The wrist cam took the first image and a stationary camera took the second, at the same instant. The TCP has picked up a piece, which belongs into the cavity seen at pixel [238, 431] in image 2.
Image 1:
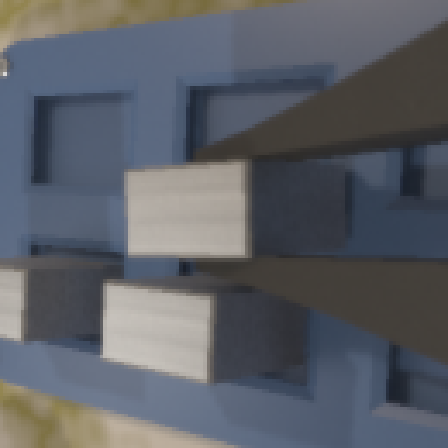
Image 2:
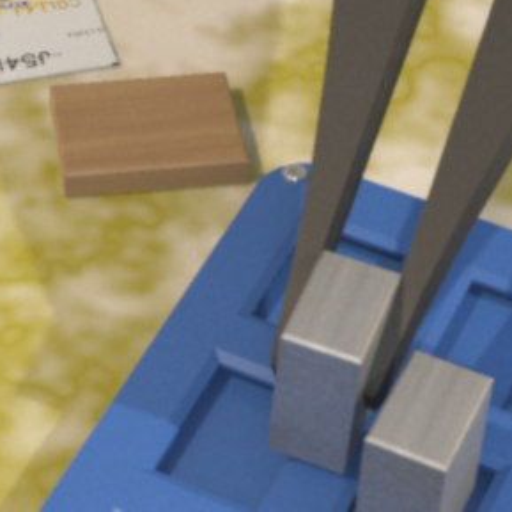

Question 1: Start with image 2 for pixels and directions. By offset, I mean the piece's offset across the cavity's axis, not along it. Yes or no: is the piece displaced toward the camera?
No

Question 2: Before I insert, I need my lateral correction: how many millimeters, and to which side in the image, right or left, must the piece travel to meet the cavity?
14 mm, left

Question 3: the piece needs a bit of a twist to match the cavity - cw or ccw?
cw

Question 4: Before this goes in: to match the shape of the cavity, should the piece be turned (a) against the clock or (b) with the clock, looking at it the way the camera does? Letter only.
b

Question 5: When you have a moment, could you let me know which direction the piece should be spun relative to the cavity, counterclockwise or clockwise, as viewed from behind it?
Clockwise
